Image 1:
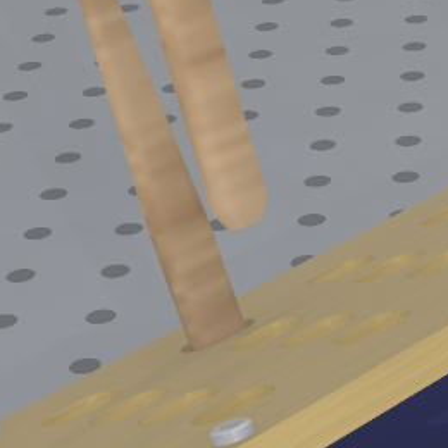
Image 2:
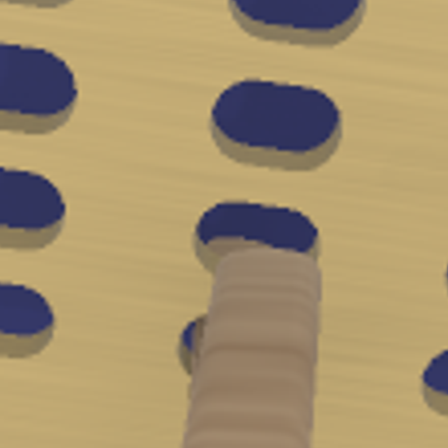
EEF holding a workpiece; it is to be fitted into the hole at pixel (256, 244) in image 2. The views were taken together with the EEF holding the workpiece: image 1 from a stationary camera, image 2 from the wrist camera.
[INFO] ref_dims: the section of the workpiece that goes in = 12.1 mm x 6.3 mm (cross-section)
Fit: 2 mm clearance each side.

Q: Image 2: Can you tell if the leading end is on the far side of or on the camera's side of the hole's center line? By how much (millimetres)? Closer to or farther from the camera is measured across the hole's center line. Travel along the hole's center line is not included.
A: camera's side, 5.7 mm
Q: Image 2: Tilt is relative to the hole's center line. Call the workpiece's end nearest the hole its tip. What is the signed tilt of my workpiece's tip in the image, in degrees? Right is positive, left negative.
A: 3°
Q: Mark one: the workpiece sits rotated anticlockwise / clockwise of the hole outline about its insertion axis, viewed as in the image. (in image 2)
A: anticlockwise
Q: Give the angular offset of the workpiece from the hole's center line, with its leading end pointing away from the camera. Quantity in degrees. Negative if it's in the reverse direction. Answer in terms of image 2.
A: 1
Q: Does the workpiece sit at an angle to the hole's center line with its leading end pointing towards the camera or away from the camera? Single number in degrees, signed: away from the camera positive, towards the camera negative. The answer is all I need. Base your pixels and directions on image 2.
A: 1
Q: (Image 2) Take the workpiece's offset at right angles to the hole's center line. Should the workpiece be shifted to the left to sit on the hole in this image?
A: Yes
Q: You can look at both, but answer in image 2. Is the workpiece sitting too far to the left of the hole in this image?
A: No
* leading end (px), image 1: [245, 224]
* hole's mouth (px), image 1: [266, 332]
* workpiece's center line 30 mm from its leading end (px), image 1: [197, 62]
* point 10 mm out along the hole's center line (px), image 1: [248, 282]
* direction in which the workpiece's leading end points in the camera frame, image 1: [0.27, 0.95, 0.15]
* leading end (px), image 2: [269, 264]
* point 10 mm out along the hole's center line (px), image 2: [256, 275]
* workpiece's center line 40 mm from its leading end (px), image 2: [250, 417]
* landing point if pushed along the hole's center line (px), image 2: [269, 199]
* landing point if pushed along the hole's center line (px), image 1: [283, 333]
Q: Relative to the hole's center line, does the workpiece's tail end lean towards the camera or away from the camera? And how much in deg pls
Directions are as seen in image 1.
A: away, 1°
